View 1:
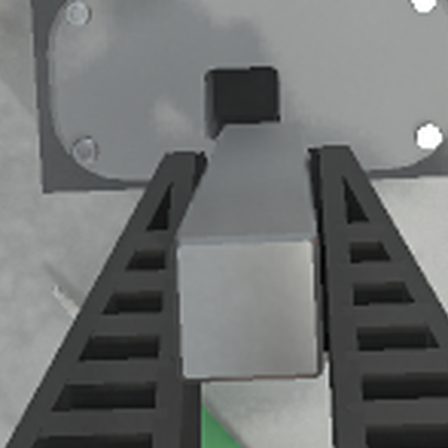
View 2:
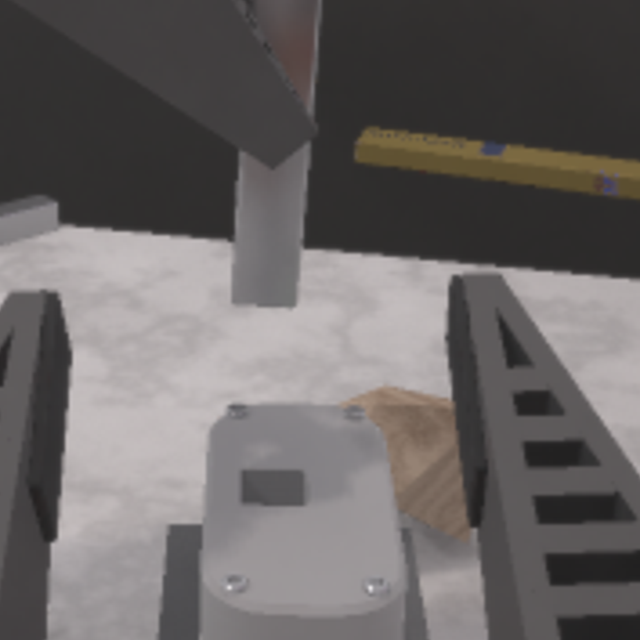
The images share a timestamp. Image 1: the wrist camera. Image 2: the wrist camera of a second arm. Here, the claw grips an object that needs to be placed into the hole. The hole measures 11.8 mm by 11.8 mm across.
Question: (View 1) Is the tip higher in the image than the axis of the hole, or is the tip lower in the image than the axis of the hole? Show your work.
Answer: Tip at [264, 163], hole at [242, 104]
Gap along the axis ≈ 38.5 mm
Pushed straight in, it lands at [264, 119]
Its miss has a component of 15.0 px toward the bottom of the picture
Scale that way ≈ 6.08 px/mm
Offset = 15.0 / 6.08 = 2.5 mm
=> lower
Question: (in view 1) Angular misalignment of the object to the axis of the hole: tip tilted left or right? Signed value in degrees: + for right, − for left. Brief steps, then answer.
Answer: Tip at [264, 163]
50 mm back along its center line: [255, 243]
If it were straight, that would be at [264, 266]
The difference has a component of 9.0 px left
At about 10.88 px/mm, that's 9.0 / 10.88 = 0.8 mm
Its rear end leans asin(0.8 / 50) = 1° that way, so its tip points right
=> 1
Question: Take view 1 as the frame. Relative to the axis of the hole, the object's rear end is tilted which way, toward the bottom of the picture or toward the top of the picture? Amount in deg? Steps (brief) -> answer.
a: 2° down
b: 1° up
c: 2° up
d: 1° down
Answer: Tip at [264, 163]
50 mm back along its center line: [255, 243]
If it were straight, that would be at [264, 266]
The difference has a component of 22.7 px toward the top of the picture
At about 10.6 px/mm, that's 22.7 / 10.6 = 2.1 mm
Its rear end leans asin(2.1 / 50) = 2° that way, so its tip points toward the bottom of the picture
=> c
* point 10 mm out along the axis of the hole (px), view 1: [241, 113]
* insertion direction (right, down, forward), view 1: [0.00, -0.09, 1.00]
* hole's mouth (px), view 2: [273, 486]
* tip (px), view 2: [263, 294]
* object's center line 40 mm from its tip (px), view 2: [280, 61]
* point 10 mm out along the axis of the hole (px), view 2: [274, 436]
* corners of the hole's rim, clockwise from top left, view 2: [239, 467], [305, 469], [308, 505], [239, 503]
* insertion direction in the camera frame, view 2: [-0.02, 0.94, 0.33]
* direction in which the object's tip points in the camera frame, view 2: [-0.07, 0.95, 0.31]
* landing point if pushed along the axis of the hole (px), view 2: [258, 496]
